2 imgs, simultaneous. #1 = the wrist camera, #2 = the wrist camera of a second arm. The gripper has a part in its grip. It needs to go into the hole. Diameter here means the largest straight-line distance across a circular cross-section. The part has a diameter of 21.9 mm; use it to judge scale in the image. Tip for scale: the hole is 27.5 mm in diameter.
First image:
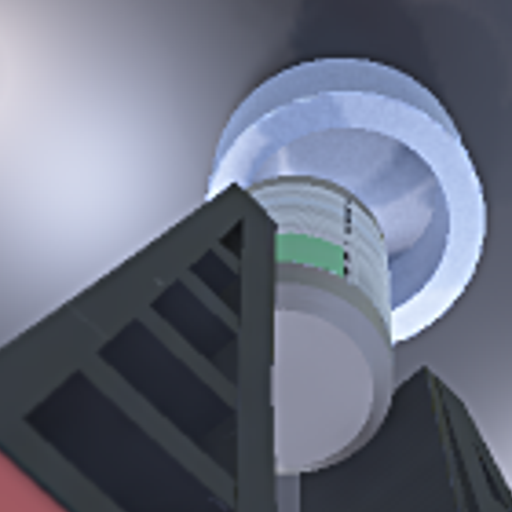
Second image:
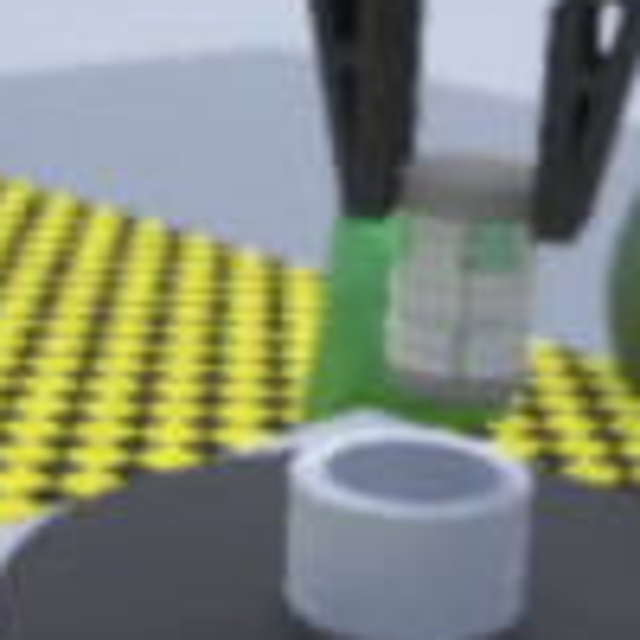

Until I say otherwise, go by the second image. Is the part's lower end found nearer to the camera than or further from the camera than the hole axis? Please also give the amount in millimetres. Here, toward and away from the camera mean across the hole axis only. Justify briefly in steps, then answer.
The second image: leading end at (454, 392), hole at (412, 470)
The first image: leading end at (296, 252), hole at (344, 227)
Let g be the gap along the axis, d the offset away from the second image's camera, and s the offset to the right in the second image
s ≈ 5.7 mm
In the second image it looks 12.4 mm out along the axis: 0.93 g + 0.36 d = 12.4
In the first image it looks -6.1 mm across the axis (right is positive): -0.65 d - 0.76 s = -6.1
Solving: g = 12.3 mm, d = 2.7 mm
=> further, 2.7 mm

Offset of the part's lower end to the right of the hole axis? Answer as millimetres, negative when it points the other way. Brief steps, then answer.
Leading end at (454, 392), hole at (412, 470)
Gap along the axis ≈ 12.3 mm
Pushed straight in, it lands at (449, 466)
Its miss has a component of 37.0 px to the right
Scale that way ≈ 6.48 px/mm
Offset = 37.0 / 6.48 = 5.7 mm
=> 5.7

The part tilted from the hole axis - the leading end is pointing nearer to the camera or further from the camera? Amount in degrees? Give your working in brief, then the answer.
If it were straight, the part would be seen about 71° from end-on
It's seen about 74° from end-on
Its rear end leans 74 - 71 = 3° further from the camera, so its leading end points nearer to the camera
=> nearer, 3°
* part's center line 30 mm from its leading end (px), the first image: (283, 364)
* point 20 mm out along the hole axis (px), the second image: (420, 346)
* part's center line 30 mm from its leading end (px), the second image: (471, 199)
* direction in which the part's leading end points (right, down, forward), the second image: [-0.08, 0.97, 0.23]
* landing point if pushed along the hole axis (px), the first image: (296, 220)

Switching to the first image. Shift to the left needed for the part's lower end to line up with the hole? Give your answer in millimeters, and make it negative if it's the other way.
-6.2

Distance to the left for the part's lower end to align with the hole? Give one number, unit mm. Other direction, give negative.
-6.2
